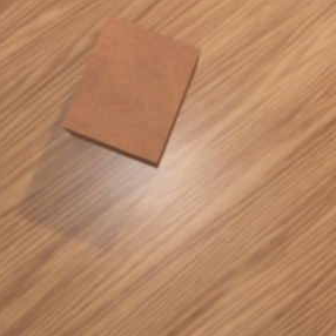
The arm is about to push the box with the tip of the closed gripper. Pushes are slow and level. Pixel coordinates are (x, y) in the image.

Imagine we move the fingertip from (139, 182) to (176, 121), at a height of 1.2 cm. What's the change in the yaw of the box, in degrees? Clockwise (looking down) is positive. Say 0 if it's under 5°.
-26

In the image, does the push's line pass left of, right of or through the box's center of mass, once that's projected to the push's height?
Right of it

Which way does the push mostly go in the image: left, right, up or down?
up
